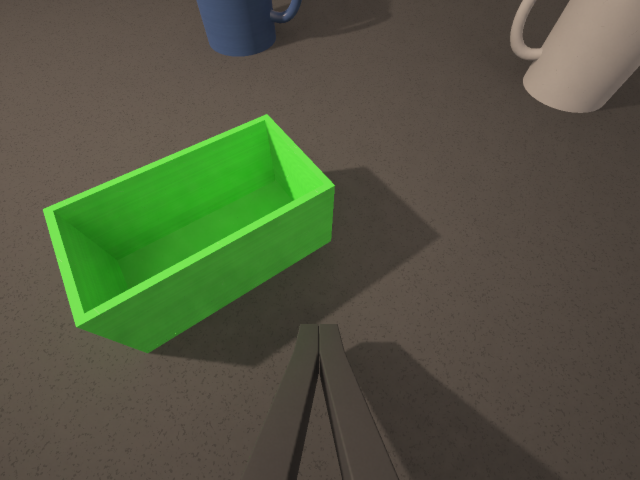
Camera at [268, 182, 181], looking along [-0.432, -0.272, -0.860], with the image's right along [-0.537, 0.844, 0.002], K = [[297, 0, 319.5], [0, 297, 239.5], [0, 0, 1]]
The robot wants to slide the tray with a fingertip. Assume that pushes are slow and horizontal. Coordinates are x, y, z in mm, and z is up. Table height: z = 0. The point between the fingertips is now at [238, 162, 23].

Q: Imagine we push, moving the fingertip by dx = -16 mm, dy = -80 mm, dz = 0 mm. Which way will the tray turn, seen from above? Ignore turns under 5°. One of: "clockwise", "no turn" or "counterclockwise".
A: no turn

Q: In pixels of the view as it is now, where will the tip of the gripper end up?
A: [223, 241]

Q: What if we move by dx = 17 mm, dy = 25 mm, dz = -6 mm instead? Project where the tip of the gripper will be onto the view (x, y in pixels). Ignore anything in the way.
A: [343, 395]
